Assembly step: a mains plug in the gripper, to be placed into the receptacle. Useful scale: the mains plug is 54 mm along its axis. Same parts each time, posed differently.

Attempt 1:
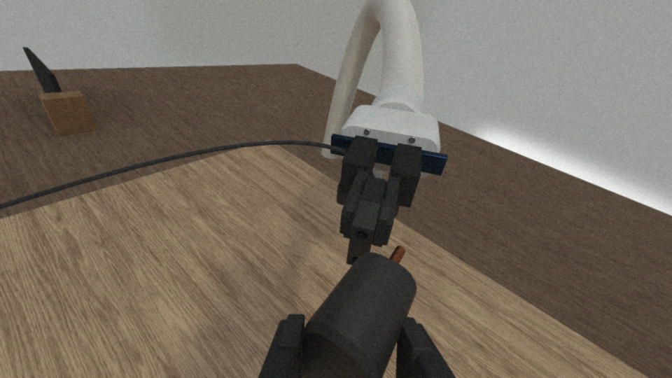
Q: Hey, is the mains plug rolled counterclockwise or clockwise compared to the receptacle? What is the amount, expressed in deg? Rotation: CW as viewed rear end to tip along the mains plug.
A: 0°
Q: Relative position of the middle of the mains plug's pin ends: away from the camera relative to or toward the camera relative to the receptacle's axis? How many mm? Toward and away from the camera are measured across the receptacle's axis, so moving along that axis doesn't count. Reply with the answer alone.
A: Away, 2.1 mm
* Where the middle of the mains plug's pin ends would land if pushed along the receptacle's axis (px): (396, 261)
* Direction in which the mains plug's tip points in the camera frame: [0.54, -0.35, 0.77]

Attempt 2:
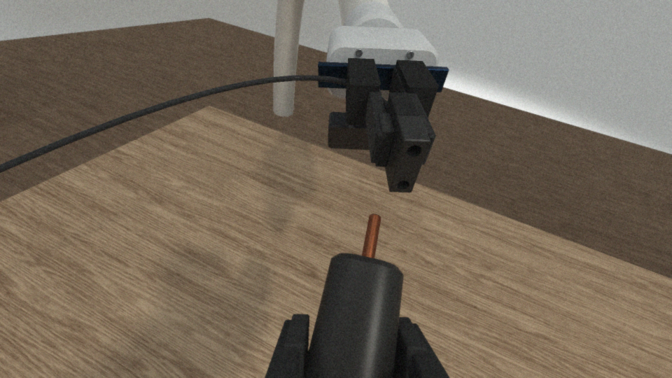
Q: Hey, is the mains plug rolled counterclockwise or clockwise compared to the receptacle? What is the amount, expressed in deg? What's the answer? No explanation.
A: Counterclockwise, 6°
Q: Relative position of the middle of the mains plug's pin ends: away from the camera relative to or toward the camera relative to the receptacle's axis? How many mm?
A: Away, 7.7 mm
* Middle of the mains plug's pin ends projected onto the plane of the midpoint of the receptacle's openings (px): (370, 188)
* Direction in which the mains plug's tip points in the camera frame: [0.24, -0.86, 0.45]

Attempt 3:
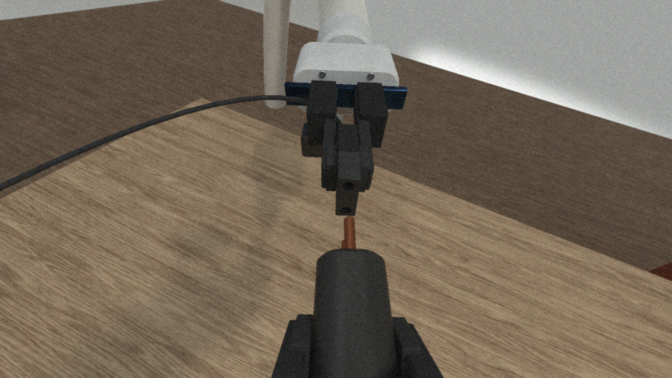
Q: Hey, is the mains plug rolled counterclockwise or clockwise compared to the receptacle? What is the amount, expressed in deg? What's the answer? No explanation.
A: 0°
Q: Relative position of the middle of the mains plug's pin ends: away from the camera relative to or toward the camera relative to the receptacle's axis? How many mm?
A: Away, 0.1 mm
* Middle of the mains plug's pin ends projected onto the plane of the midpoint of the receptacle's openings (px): (347, 199)
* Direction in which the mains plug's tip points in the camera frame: [0.01, -0.75, 0.66]

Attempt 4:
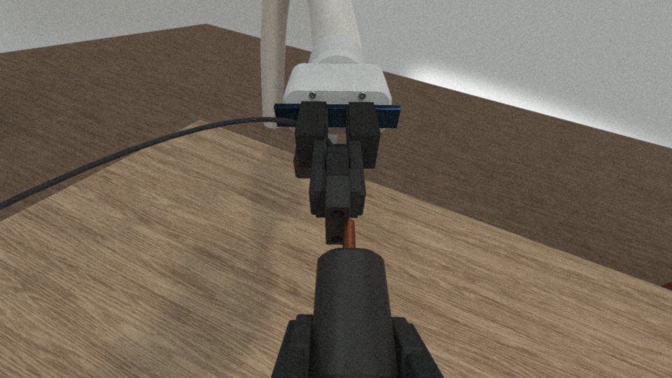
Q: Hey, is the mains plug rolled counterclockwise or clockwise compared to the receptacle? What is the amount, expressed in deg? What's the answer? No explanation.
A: 0°
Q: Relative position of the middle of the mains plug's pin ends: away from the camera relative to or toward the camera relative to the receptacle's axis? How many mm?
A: Away, 2.8 mm
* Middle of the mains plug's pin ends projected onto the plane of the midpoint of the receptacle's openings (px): (348, 231)
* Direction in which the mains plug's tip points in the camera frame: [0.02, -0.71, 0.70]

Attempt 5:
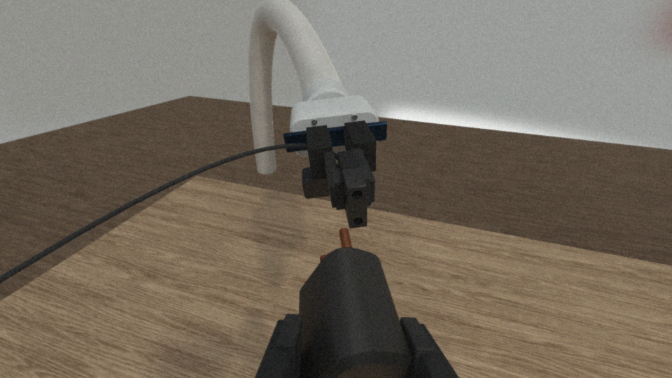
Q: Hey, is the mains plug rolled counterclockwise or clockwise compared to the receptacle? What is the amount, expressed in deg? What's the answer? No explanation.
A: Clockwise, 33°
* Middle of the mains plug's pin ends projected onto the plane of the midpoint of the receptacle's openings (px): (328, 212)
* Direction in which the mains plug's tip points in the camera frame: [-0.12, -0.56, 0.82]

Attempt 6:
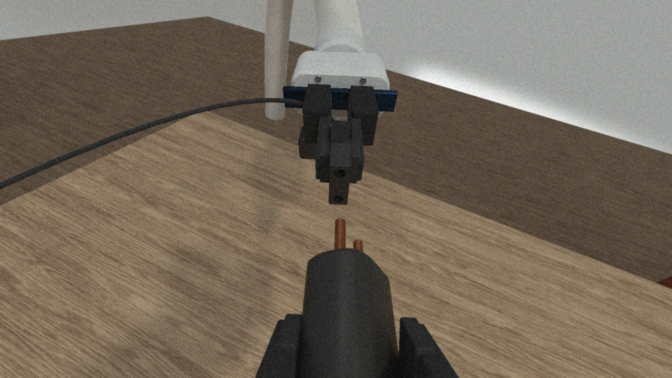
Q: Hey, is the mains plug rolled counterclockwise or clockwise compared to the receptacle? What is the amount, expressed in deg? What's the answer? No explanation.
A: Counterclockwise, 28°
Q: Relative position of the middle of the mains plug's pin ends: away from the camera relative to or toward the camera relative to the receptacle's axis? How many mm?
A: Away, 0.2 mm
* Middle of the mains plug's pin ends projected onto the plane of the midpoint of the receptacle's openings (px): (348, 187)
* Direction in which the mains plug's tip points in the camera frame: [0.02, -0.74, 0.67]

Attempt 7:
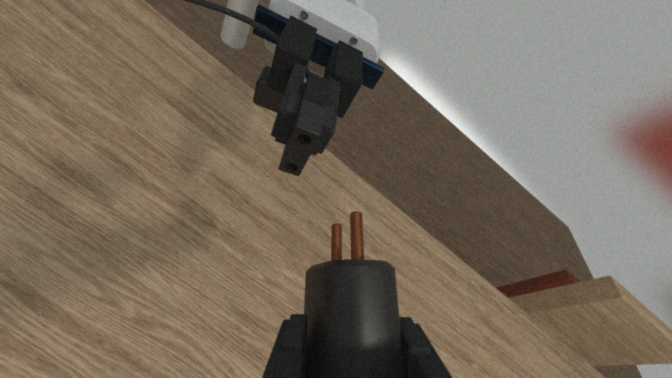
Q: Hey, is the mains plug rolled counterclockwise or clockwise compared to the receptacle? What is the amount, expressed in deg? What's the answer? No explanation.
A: Counterclockwise, 2°
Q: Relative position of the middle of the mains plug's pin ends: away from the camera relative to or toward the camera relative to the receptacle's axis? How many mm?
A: Away, 5.4 mm
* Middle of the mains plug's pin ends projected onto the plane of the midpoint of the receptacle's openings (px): (348, 170)
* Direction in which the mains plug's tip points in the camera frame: [0.00, -0.92, 0.39]

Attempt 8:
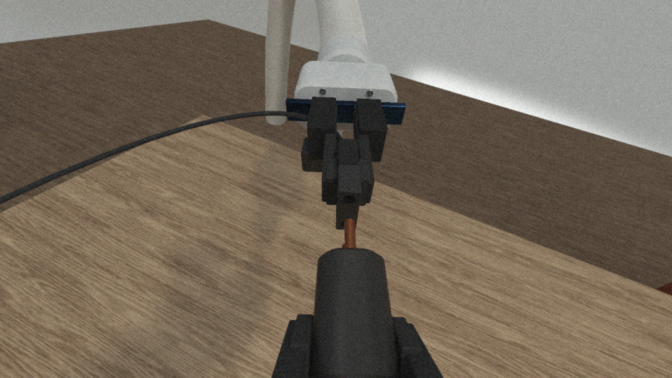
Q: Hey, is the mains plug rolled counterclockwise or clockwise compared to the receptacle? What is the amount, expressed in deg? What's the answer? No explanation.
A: 0°
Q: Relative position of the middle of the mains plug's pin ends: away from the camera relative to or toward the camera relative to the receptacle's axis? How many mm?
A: 0.0 mm
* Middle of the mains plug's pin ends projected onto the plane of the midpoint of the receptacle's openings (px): (347, 212)
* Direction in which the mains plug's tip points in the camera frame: [0.02, -0.71, 0.70]
